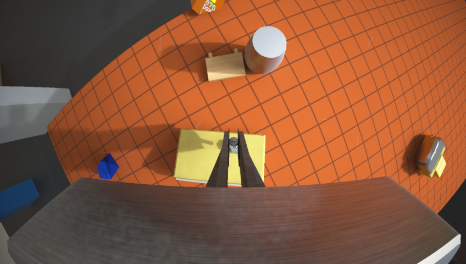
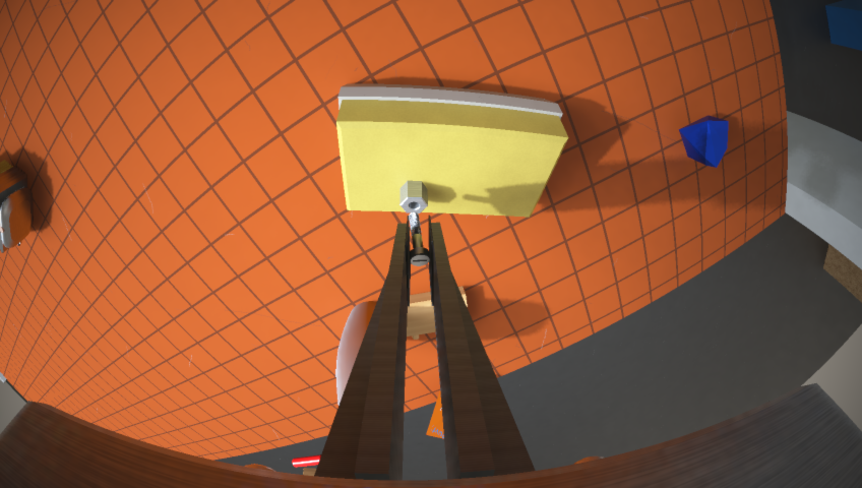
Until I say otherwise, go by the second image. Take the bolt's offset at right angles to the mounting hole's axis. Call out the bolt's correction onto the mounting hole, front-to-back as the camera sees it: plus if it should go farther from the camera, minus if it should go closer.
+2 mm

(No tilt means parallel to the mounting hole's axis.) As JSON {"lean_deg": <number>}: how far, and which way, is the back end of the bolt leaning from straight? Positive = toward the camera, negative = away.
{"lean_deg": 5}

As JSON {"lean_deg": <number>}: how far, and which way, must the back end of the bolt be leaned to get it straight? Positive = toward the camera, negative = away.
{"lean_deg": -5}

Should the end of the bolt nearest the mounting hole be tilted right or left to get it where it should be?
right
